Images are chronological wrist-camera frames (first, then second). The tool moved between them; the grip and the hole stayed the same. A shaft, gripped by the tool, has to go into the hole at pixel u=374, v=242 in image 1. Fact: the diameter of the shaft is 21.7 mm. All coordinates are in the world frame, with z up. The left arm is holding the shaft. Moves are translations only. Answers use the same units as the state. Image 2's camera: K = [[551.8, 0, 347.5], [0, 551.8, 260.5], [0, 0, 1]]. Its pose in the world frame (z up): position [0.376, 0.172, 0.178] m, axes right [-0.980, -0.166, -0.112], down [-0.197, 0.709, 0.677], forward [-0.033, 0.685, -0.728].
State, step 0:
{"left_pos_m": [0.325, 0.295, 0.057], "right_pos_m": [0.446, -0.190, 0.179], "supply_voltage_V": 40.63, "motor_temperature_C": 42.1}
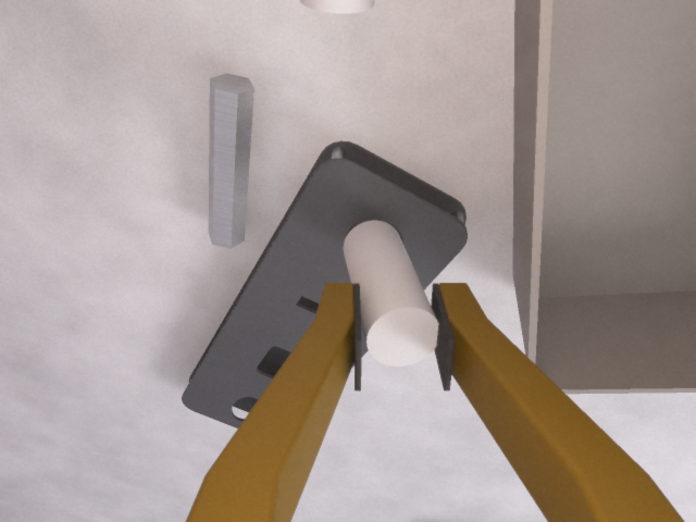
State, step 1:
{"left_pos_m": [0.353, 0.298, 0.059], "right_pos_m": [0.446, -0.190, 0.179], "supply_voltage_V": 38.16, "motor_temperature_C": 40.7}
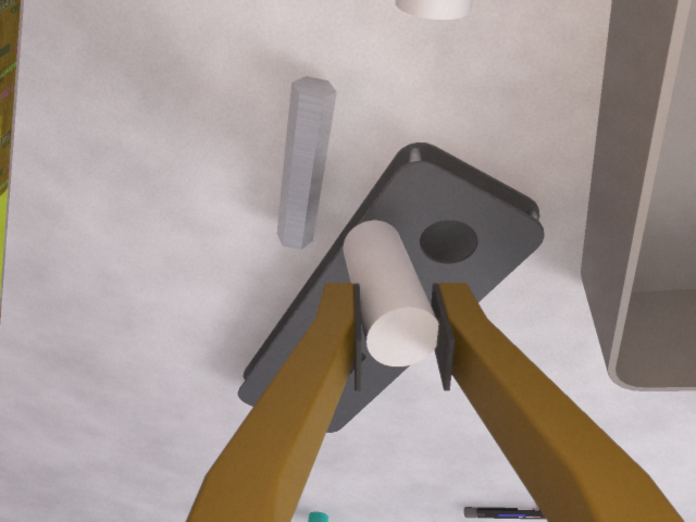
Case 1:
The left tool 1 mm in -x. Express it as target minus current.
[-0.001, 0.000, 0.000]

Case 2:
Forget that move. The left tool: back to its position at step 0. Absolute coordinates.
[0.325, 0.295, 0.057]
